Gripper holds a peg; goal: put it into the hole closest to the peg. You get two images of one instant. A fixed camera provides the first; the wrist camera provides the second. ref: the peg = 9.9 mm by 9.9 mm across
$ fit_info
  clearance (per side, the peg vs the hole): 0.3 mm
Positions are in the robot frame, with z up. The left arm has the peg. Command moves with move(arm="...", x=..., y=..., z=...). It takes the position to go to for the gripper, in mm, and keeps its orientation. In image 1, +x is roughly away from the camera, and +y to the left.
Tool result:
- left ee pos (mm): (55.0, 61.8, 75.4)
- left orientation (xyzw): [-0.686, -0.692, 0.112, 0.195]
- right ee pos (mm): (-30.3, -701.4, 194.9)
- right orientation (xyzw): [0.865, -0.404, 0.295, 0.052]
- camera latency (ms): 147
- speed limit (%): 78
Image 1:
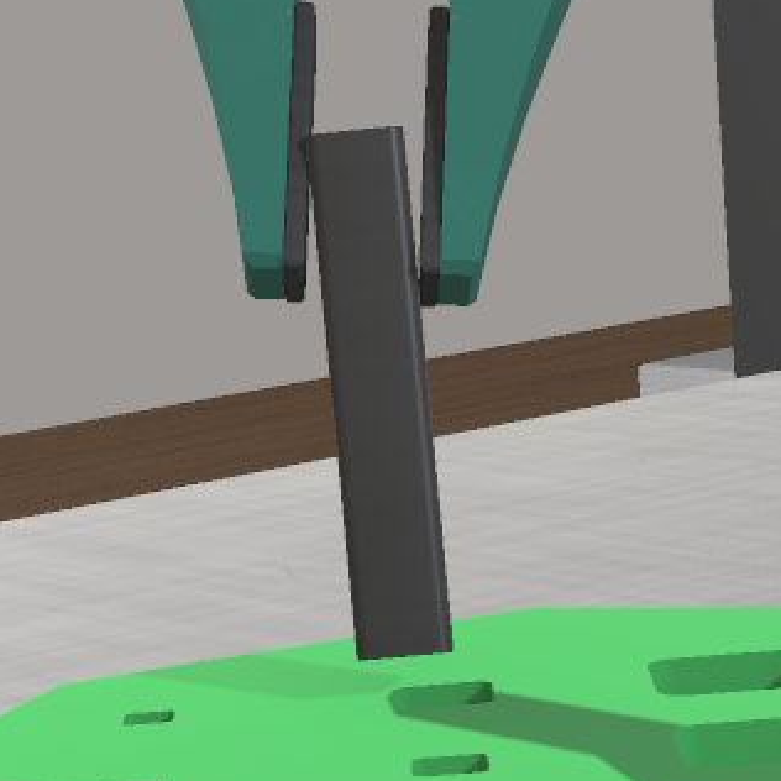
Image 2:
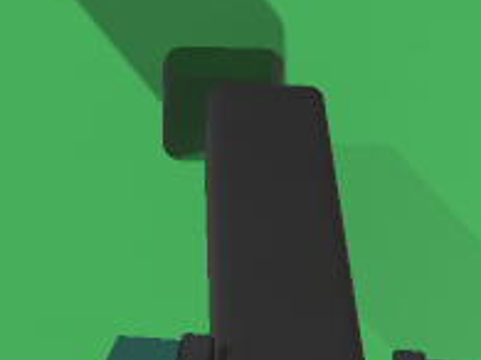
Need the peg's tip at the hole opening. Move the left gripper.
move(arm="left", x=53.7, y=58.3, z=71.1)
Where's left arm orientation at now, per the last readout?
[-0.686, -0.692, 0.112, 0.195]
